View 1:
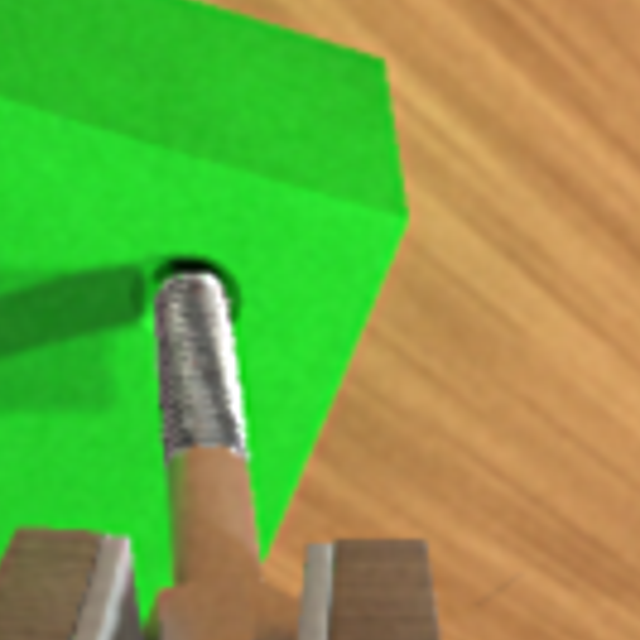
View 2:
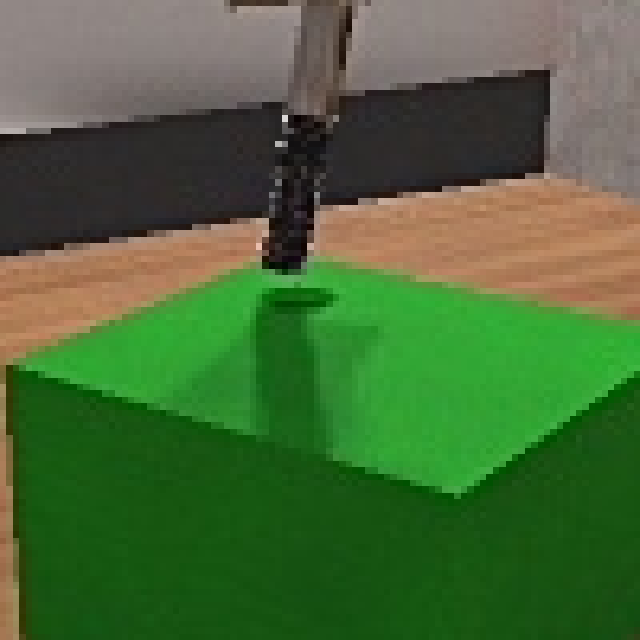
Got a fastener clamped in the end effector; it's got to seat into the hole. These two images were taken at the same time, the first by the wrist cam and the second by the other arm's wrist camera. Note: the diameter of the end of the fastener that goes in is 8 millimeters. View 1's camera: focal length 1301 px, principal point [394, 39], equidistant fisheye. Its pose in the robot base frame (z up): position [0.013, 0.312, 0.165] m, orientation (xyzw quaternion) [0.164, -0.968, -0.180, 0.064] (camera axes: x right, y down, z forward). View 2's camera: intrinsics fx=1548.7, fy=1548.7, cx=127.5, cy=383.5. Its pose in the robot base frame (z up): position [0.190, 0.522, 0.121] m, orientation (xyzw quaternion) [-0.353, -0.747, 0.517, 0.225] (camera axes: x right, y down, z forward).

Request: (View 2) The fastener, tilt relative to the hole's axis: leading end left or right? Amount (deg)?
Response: left, 10°

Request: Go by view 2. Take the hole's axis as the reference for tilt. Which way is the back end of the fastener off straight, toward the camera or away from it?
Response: Away from the camera, by 4°.

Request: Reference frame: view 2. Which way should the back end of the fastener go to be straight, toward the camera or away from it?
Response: Toward the camera, by 4°.

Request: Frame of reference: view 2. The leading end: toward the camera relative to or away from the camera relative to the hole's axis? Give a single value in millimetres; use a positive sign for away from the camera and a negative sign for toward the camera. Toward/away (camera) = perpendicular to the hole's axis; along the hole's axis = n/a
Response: 1.7

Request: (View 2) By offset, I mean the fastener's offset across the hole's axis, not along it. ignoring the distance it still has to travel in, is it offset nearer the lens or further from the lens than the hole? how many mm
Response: further from the lens, 1.7 mm

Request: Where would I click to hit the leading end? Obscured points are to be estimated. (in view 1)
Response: [190, 299]

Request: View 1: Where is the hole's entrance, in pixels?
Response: [186, 300]

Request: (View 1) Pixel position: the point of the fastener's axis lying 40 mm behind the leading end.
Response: [220, 607]

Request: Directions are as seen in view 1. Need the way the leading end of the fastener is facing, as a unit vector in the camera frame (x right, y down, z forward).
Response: [-0.18, -0.49, 0.85]

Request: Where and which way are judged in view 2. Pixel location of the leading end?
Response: [282, 268]

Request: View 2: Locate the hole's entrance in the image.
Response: [297, 298]

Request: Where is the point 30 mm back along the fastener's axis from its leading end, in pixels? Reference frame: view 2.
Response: [316, 76]

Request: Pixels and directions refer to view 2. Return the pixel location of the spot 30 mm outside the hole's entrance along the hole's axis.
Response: [299, 106]

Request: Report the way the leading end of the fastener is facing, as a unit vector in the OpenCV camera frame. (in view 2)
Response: [-0.14, 0.94, 0.31]

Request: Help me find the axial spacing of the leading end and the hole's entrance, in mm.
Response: 4.3 mm

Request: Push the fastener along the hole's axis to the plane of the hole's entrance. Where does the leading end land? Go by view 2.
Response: [281, 295]

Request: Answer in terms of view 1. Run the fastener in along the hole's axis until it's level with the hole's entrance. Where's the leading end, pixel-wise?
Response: [193, 278]

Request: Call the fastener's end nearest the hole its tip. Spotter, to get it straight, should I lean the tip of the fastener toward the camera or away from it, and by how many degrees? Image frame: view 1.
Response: Away from the camera, 7°

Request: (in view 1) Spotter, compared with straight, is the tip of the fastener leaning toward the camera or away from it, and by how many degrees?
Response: Toward the camera, 7°
